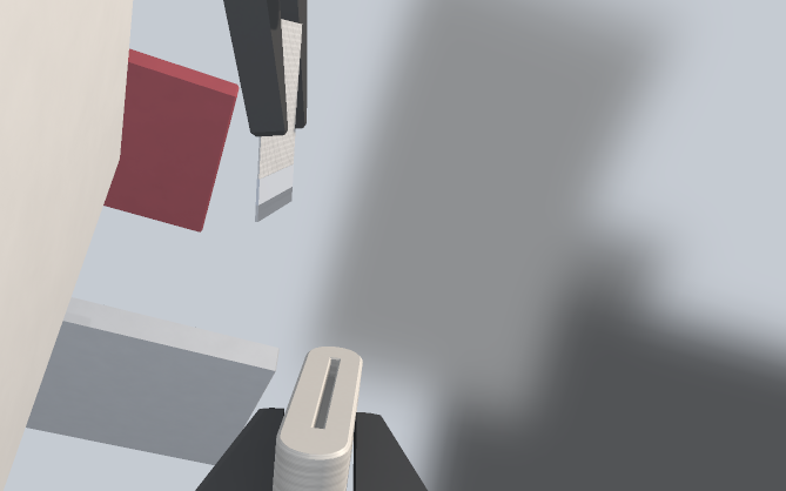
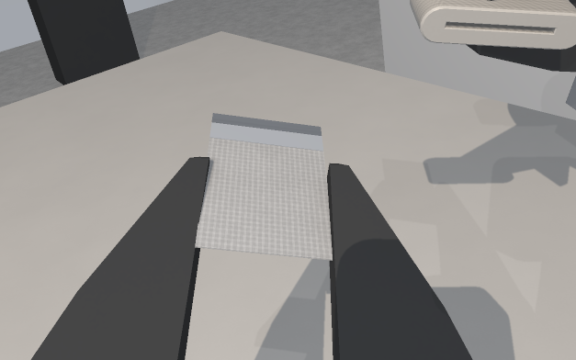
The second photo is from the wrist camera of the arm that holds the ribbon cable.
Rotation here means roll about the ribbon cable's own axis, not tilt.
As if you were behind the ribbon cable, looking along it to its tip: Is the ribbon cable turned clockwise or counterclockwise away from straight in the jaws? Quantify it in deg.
clockwise, 7°
